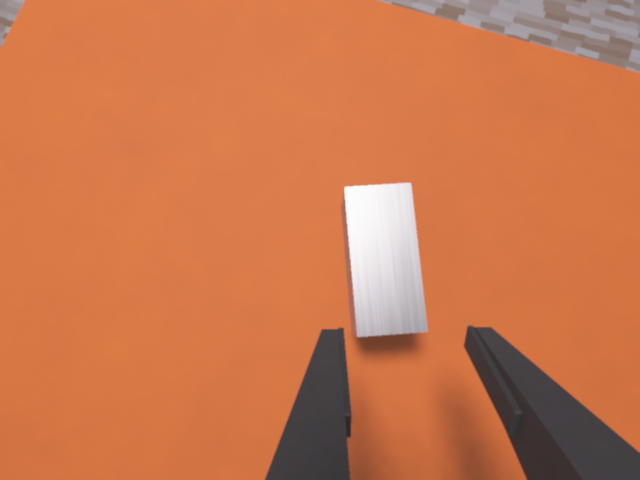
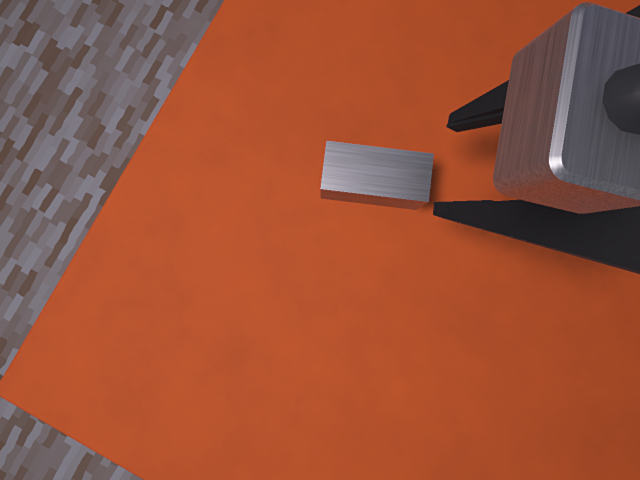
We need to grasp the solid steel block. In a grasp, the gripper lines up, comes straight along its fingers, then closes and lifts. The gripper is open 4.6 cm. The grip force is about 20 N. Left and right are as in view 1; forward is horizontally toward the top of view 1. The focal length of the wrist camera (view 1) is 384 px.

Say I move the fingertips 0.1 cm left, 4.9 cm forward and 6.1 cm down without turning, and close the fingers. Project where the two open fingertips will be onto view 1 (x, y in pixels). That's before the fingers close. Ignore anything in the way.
(335, 237) and (417, 236)

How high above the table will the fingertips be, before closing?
2.7 cm

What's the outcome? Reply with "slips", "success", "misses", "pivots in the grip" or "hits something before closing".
success
